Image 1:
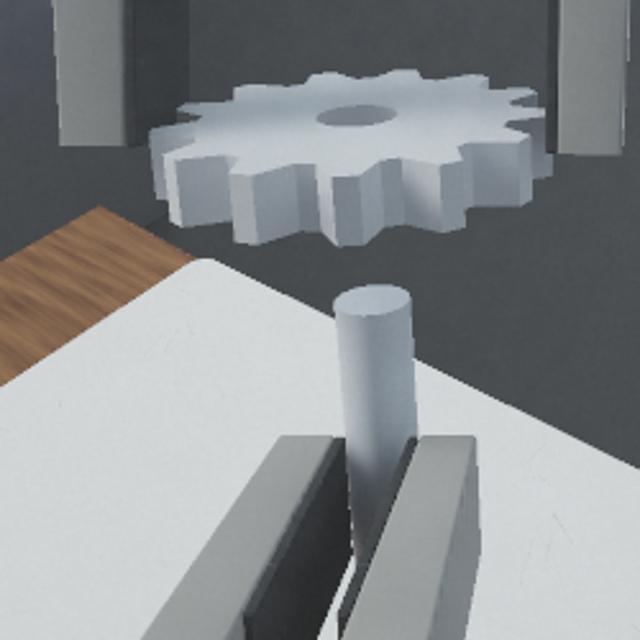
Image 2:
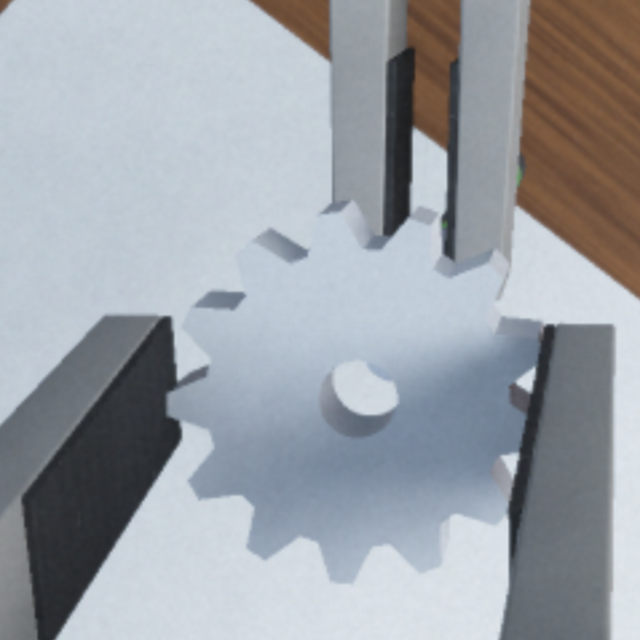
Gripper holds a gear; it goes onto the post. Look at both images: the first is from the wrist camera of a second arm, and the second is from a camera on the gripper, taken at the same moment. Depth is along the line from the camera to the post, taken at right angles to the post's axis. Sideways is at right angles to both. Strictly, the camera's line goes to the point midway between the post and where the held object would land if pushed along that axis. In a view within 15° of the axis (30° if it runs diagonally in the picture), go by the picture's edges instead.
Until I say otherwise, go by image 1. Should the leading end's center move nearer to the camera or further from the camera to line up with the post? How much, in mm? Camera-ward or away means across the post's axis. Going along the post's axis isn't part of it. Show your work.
Image 1: leading end at [361, 176], post at [372, 299]
Image 2: leading end at [370, 378], post at [395, 349]
Let g be the gap along the axis, d the offset away from image 1's camera, and s the offset to the right in image 1
s ≈ -0.3 mm
In image 1 it looks 14.2 mm out along the axis: 0.92 g + 0.4 d = 14.2
In image 2 it looks -0.7 mm across the axis (right is positive): 0.68 d - 0.73 s = -0.7
Solving: g = 16.0 mm, d = -1.4 mm
Final answer: further, 1.4 mm
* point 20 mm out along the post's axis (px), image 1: [361, 139]
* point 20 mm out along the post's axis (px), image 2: [363, 401]
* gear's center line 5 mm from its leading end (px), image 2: [362, 392]
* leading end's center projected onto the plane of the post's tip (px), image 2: [394, 338]
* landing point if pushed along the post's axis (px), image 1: [370, 304]
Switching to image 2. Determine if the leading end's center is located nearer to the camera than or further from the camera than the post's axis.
nearer
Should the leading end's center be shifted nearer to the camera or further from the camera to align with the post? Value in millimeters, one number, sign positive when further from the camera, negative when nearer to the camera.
1.2
